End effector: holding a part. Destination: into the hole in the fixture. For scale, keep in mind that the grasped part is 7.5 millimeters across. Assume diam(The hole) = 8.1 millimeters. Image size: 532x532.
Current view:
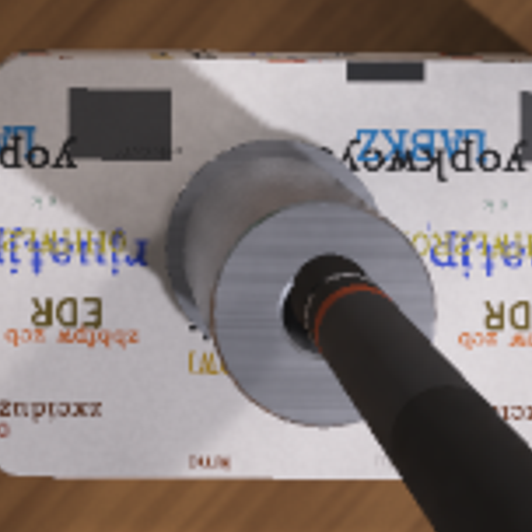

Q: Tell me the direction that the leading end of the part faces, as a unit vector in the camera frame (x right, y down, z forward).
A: [0.00, 0.04, 1.00]

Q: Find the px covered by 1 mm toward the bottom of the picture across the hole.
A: 10.3

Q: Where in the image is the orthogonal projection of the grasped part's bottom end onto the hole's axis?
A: [337, 331]

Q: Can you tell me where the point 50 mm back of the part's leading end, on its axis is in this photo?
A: [423, 413]

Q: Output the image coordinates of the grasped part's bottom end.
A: [329, 292]

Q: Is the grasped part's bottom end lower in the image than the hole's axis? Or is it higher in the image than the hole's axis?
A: Higher

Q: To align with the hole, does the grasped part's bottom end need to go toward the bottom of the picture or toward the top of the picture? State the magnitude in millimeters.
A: Down, 3.6 mm

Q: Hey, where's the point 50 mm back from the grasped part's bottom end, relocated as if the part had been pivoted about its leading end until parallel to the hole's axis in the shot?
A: [427, 413]

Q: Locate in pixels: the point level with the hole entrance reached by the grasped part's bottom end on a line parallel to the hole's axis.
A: [316, 277]

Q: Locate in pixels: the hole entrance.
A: [323, 314]

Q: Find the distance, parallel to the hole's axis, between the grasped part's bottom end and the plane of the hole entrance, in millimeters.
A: Hard to tell when looking along the axis: about 0 to 21 mm. A look from the side would help.

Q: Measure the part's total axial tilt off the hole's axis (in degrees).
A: 0°

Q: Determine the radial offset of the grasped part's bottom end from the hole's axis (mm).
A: 3.7 mm
